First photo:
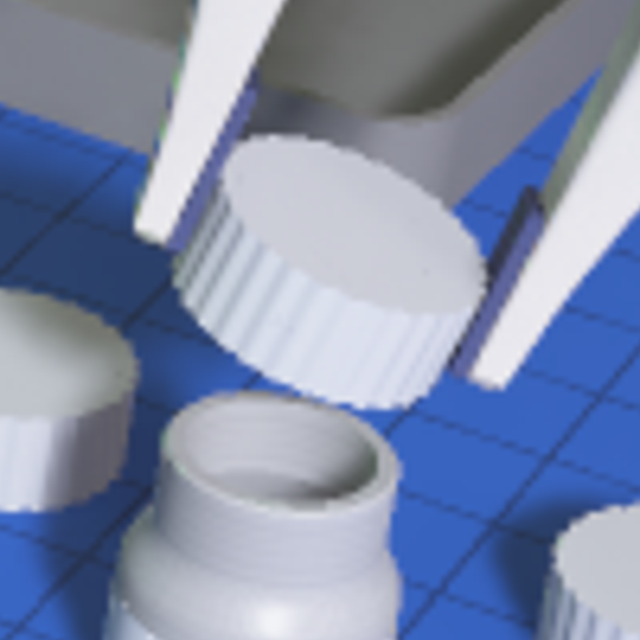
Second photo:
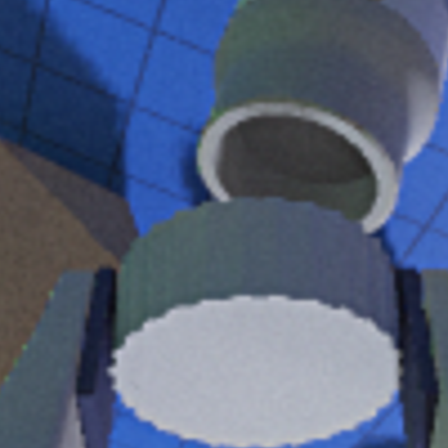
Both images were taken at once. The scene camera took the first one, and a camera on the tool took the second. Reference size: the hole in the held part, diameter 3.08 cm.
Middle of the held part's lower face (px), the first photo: (304, 316)
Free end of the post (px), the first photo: (282, 450)
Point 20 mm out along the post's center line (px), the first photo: (307, 311)
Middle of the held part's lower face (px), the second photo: (256, 286)
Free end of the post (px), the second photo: (294, 177)
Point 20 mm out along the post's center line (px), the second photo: (257, 287)
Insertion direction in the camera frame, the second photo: [0.26, -0.65, 0.72]
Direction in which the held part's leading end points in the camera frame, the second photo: [-0.02, -0.68, 0.74]
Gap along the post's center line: 19.6 mm
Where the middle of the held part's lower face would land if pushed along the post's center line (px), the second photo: (292, 179)
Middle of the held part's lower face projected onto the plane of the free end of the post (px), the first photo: (279, 451)
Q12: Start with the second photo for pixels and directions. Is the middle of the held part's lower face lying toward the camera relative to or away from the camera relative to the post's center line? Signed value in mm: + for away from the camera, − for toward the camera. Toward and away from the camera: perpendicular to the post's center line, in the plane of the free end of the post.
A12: 0.5
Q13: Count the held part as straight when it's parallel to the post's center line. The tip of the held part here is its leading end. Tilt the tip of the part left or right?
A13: Right
